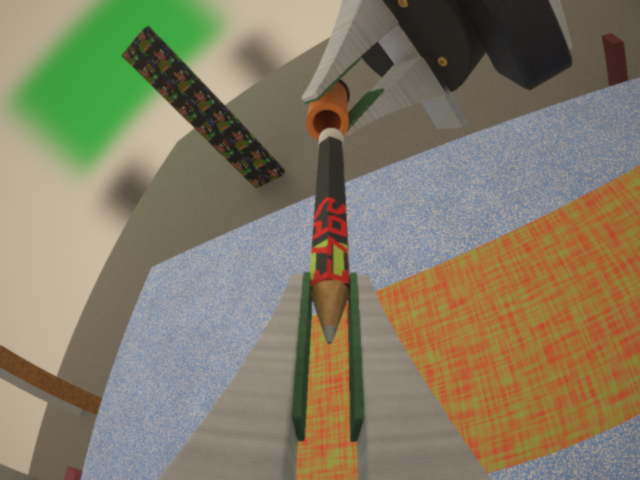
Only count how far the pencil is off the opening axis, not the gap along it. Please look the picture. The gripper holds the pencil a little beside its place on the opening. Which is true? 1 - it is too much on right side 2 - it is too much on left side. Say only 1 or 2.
1
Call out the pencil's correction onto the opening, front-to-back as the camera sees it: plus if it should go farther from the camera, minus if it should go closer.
-3 mm
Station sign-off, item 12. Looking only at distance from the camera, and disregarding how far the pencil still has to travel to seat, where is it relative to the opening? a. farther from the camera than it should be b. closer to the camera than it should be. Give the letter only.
a
